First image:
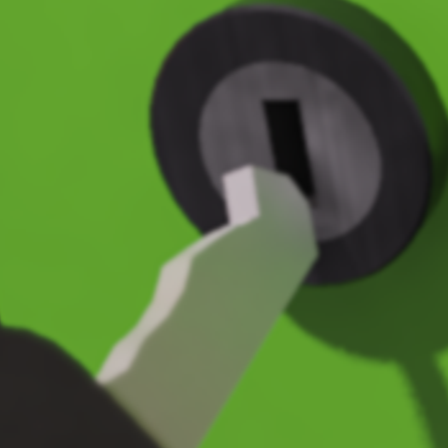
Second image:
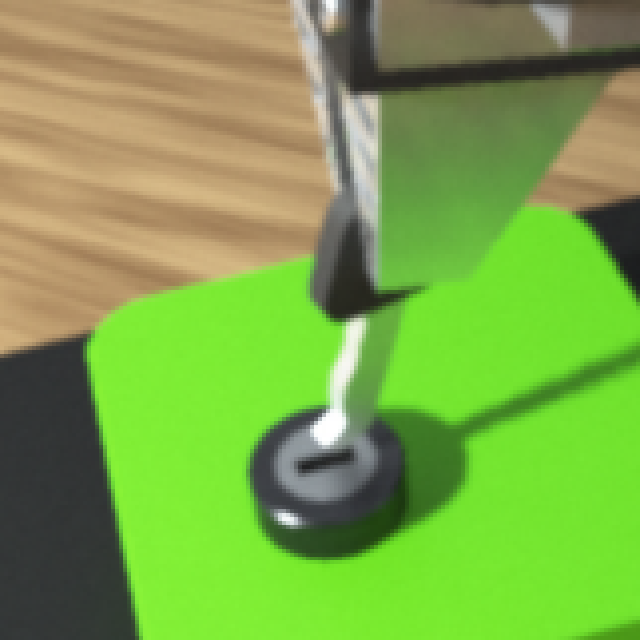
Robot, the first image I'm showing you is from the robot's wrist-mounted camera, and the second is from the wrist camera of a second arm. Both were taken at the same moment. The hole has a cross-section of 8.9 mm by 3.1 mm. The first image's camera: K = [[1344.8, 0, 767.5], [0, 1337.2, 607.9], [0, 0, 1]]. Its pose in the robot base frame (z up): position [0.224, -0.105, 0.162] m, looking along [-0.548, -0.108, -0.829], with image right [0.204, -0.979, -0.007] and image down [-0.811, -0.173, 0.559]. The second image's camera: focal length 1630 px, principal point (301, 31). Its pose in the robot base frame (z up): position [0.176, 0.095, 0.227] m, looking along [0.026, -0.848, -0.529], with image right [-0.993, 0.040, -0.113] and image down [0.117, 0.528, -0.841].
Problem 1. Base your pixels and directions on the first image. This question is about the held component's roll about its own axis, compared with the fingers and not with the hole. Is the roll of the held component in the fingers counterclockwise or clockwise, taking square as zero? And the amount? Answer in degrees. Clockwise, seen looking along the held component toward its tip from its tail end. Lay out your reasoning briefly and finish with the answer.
Across its tip, its midline runs from (275, 181) to (294, 208)
Square in the fingers, that would run from (280, 180) to (289, 208)
So it's rolled about 24° counterclockwise
Final answer: 24 degrees counterclockwise
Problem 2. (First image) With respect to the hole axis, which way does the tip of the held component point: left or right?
Right
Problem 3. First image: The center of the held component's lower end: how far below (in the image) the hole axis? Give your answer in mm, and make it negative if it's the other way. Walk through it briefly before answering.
Tip at (285, 195), hole at (290, 155)
Gap along the axis ≈ 3.2 mm
Pushed straight in, it lands at (296, 183)
Its miss has a component of 28.8 px down in the image
Scale that way ≈ 12.42 px/mm
Offset = 28.8 / 12.42 = 2.3 mm
Final answer: 2.3
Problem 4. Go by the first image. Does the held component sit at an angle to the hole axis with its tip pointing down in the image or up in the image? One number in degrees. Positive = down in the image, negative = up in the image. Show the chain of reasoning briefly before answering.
Tip at (285, 195)
20 mm back along its center line: (181, 347)
If it were straight, that would be at (196, 282)
The difference has a component of 71.7 px down in the image
At about 13.92 px/mm, that's 71.7 / 13.92 = 5.2 mm
Its tail end leans asin(5.2 / 20) = 15° that way, so its tip points up in the image
Final answer: -15
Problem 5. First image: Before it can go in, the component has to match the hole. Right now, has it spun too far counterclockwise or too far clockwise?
counterclockwise
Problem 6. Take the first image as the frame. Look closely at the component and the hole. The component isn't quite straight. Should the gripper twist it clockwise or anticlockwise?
clockwise
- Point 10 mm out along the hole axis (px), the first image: (251, 191)
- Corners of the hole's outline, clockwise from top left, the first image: (261, 98), (299, 99), (319, 208), (282, 208)
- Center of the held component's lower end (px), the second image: (339, 441)
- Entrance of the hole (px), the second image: (325, 461)
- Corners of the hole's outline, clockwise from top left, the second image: (293, 461), (352, 445), (358, 460), (298, 476)
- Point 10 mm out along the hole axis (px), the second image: (318, 411)
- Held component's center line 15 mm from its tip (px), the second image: (359, 370)
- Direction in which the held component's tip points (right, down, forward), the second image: [-0.17, 0.80, 0.58]
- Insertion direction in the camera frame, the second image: [0.11, 0.84, 0.53]
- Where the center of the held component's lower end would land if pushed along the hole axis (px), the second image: (341, 456)
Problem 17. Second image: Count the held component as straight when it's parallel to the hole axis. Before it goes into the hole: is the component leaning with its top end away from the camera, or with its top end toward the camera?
toward
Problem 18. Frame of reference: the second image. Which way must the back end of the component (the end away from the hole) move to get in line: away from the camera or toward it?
Away from the camera
